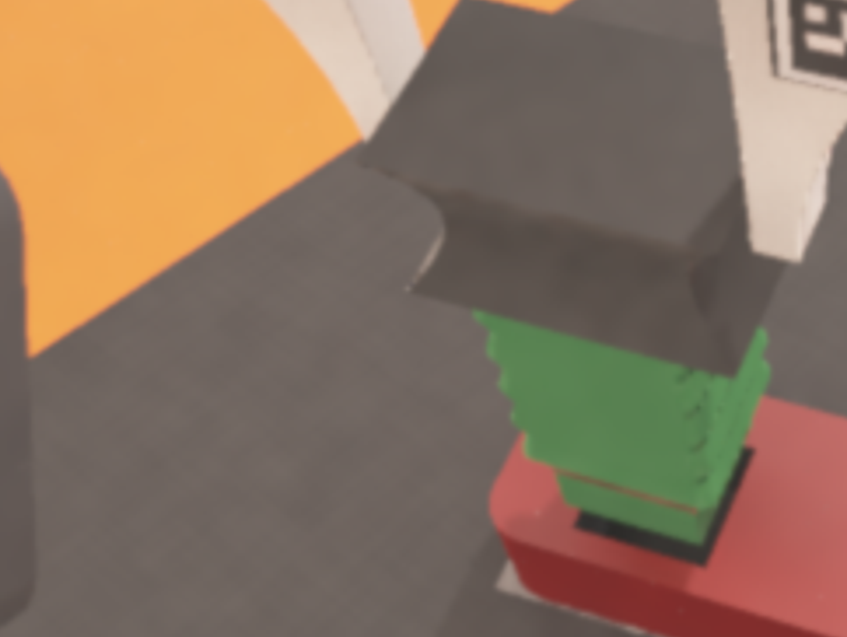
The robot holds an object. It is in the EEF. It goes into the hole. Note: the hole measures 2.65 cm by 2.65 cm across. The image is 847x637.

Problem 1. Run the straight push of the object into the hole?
Yes. It's lined up and straight, so slide it straight in.
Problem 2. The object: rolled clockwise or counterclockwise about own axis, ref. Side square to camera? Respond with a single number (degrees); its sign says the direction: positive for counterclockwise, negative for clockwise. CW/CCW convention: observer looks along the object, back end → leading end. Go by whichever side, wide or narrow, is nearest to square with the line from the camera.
-33
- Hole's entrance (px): [665, 487]
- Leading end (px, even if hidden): [660, 467]
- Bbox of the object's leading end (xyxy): [570, 395, 748, 544]
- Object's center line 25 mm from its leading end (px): [643, 391]
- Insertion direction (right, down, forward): [0.07, 0.53, 0.85]
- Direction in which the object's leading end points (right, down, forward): [0.07, 0.53, 0.85]
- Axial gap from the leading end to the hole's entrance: 7 mm
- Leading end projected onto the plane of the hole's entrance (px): [665, 487]
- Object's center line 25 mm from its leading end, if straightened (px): [643, 391]
